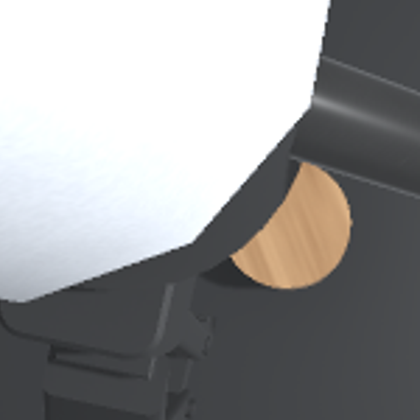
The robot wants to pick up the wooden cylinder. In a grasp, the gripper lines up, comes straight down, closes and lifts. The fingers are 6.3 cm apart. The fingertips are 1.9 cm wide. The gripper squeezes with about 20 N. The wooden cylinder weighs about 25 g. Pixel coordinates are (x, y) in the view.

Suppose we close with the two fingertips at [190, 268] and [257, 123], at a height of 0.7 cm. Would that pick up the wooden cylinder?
No
